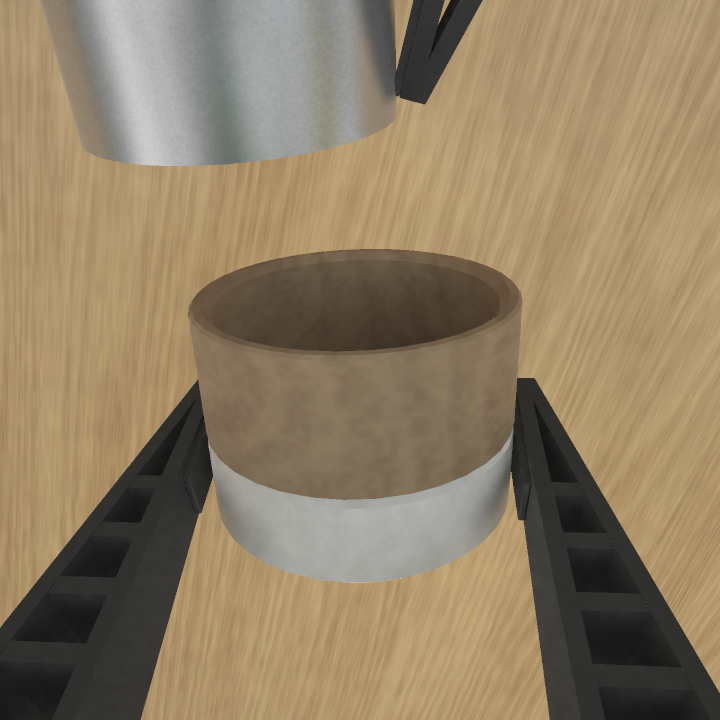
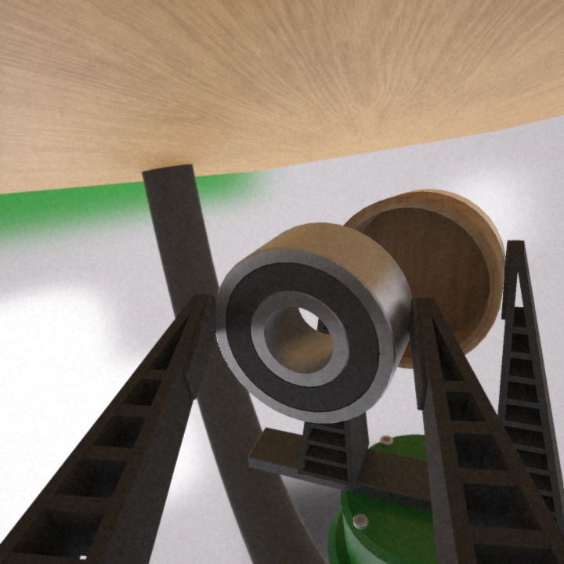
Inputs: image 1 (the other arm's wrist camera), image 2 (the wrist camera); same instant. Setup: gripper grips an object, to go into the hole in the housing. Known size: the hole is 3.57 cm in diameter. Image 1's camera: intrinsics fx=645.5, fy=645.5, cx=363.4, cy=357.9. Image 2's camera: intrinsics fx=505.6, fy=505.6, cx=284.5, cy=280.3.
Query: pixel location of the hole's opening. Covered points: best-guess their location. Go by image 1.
(354, 290)

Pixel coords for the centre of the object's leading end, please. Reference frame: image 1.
(243, 120)

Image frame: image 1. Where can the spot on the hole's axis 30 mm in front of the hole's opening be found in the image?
(343, 19)

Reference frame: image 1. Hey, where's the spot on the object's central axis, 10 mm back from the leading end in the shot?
(228, 21)

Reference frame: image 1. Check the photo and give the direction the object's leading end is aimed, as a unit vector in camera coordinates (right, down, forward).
[0.06, 0.84, 0.54]

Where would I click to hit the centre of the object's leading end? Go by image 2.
(327, 305)

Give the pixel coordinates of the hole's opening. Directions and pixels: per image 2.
(406, 286)

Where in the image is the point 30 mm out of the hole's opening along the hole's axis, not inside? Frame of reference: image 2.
(372, 324)

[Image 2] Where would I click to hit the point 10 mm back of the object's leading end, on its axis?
(309, 327)

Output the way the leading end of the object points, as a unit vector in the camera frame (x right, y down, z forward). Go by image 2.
[0.41, -0.36, 0.84]

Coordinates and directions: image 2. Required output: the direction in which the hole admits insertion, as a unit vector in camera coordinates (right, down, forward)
[0.41, -0.22, 0.89]

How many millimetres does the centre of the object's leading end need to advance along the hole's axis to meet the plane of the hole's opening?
20.3 mm

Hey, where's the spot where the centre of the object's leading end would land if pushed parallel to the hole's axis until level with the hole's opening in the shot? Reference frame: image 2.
(356, 283)

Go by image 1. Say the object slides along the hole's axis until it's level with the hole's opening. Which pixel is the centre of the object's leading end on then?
(261, 291)

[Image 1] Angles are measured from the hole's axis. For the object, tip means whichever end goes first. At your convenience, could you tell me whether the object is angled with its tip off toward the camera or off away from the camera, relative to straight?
Away

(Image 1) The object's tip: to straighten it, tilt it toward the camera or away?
Toward, by 8°.

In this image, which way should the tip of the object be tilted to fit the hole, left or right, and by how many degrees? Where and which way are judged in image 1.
Left, 2 degrees

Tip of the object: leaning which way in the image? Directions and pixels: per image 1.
Right

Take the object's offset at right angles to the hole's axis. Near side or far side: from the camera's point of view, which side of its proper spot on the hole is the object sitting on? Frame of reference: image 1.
Far side

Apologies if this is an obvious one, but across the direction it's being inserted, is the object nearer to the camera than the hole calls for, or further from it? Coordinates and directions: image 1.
further
